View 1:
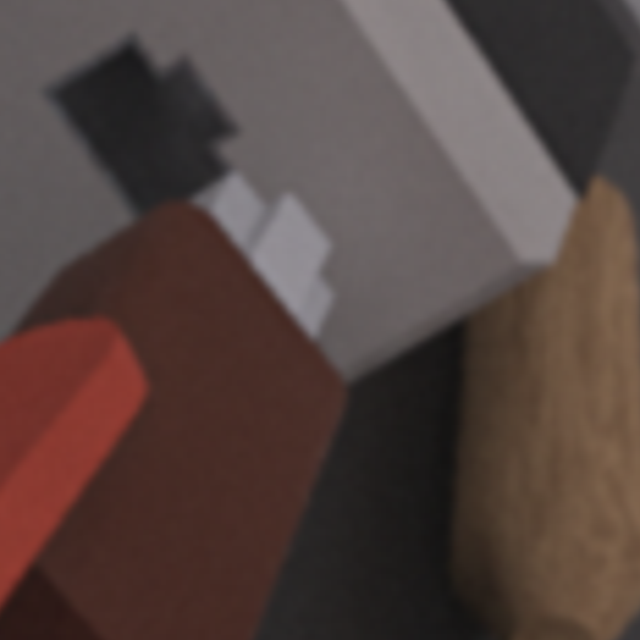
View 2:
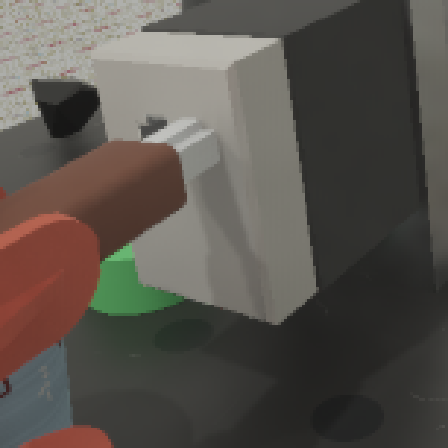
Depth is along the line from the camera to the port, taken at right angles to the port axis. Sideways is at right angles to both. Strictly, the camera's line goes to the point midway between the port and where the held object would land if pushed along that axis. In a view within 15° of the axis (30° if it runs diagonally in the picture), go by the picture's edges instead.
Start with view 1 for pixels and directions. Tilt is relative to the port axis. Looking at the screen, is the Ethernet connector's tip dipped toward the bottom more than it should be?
No

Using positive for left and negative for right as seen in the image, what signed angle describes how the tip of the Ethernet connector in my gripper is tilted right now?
2°

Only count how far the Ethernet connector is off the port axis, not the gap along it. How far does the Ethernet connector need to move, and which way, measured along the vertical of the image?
9 mm toward the top

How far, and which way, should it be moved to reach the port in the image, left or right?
7 mm left

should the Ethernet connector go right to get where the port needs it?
no
